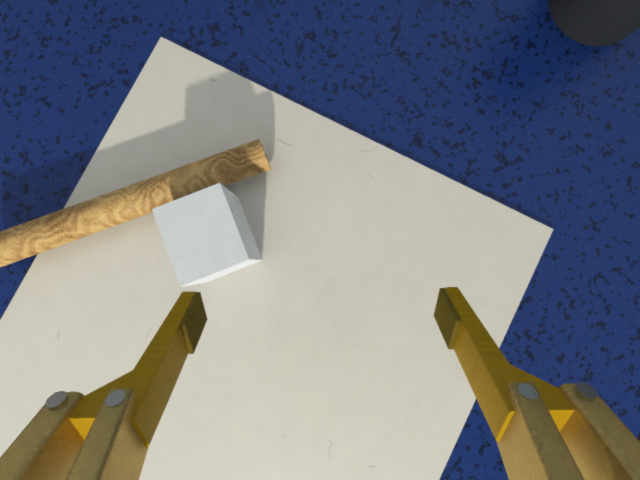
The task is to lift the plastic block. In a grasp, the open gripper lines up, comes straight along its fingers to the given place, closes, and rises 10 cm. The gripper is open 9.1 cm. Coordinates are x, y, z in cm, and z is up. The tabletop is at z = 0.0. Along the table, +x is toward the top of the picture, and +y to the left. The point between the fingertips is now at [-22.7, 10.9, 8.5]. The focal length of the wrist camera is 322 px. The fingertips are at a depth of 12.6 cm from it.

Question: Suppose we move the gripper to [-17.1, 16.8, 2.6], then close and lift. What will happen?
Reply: It's held firmly, and lifts cleanly.

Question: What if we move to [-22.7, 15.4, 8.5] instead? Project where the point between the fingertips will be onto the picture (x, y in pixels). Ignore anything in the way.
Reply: [204, 303]

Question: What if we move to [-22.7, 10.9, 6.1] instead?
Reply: [320, 297]
